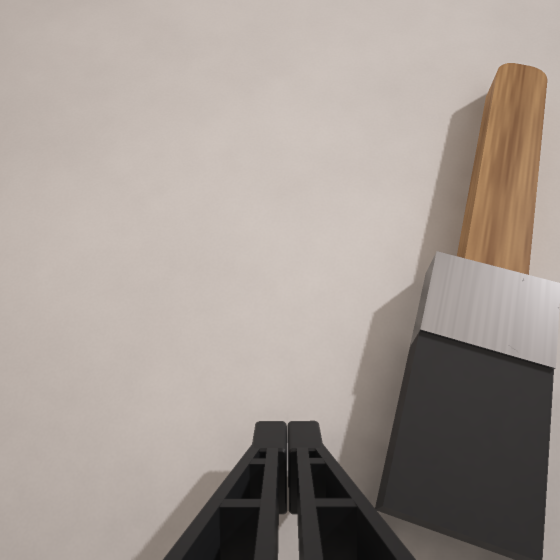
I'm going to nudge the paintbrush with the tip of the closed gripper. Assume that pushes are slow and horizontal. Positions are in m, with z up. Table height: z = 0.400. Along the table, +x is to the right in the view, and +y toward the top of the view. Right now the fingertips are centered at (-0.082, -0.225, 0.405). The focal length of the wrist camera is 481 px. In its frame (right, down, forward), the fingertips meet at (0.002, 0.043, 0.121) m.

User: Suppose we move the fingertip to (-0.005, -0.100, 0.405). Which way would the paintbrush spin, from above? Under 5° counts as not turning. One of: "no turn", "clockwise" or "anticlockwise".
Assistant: no turn

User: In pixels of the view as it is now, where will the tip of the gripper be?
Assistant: (488, 101)

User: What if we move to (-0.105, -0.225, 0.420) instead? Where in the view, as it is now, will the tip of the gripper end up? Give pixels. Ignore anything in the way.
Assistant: (184, 437)

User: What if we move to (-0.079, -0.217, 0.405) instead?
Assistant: (298, 418)
